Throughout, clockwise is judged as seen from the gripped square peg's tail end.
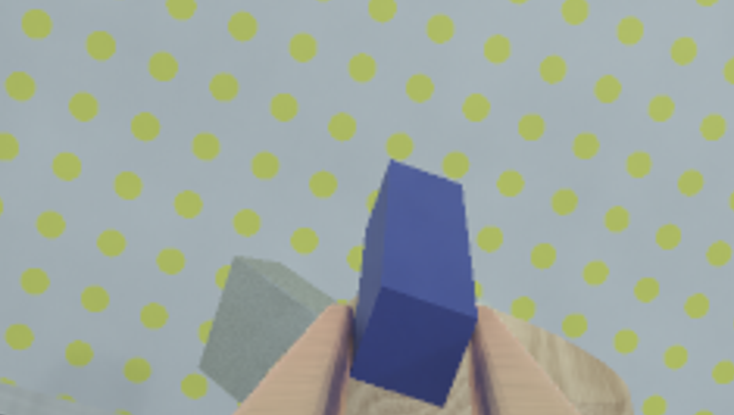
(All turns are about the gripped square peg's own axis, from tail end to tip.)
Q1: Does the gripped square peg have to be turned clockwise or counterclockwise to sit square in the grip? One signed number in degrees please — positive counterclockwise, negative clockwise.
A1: 18.8

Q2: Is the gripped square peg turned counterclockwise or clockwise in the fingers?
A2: clockwise
